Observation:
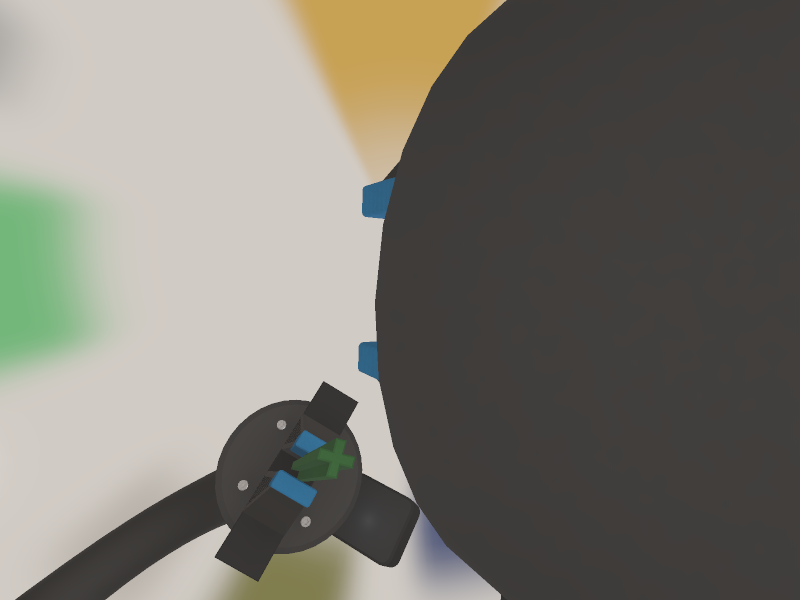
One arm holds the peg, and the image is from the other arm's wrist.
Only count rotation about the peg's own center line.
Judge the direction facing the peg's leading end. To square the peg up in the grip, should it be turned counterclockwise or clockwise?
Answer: clockwise

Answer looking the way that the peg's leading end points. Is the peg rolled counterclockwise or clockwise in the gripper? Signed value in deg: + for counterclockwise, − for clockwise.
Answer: -14.9

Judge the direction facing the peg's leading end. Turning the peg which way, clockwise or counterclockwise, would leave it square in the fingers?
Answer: clockwise

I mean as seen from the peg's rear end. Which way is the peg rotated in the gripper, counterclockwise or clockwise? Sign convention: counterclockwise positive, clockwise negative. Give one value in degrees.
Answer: -14.9
